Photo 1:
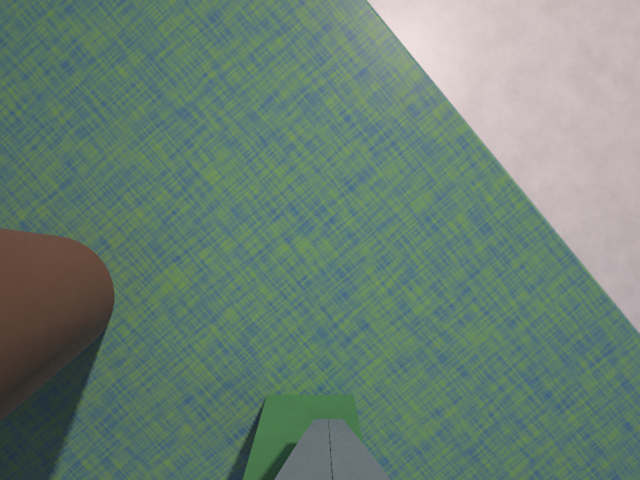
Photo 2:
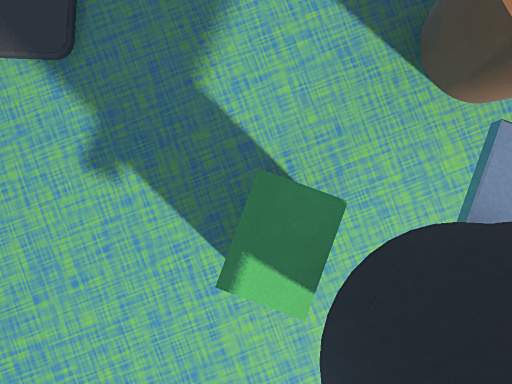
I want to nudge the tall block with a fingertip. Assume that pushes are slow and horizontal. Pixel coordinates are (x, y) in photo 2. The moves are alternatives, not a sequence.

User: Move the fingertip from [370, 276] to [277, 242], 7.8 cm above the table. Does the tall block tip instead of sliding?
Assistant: Yes

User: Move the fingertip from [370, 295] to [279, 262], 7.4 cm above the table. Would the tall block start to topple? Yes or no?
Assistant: Yes
